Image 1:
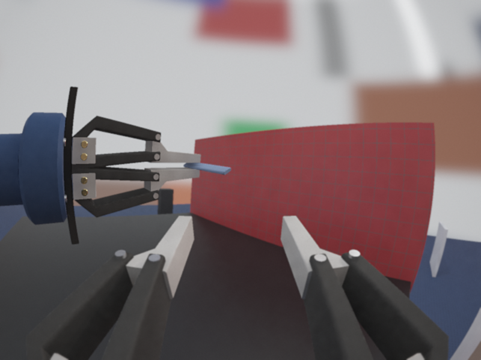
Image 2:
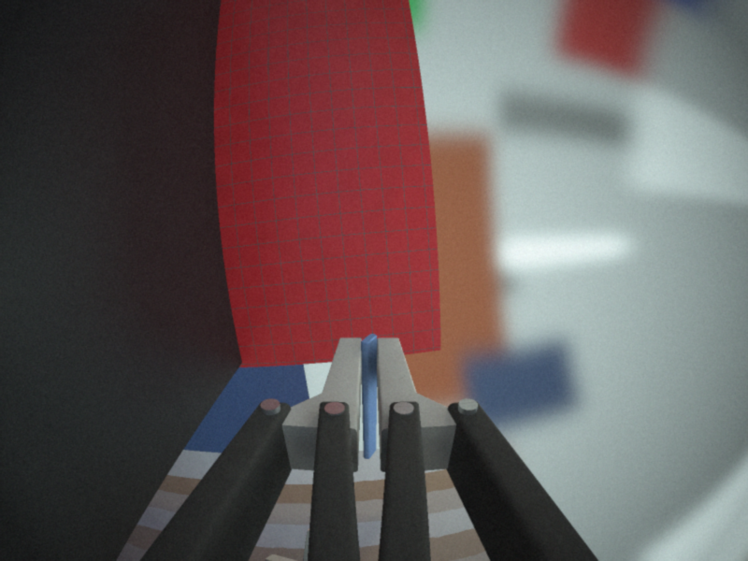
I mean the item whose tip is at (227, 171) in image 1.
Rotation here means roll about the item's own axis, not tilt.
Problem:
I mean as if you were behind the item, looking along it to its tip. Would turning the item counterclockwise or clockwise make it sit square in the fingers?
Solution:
counterclockwise
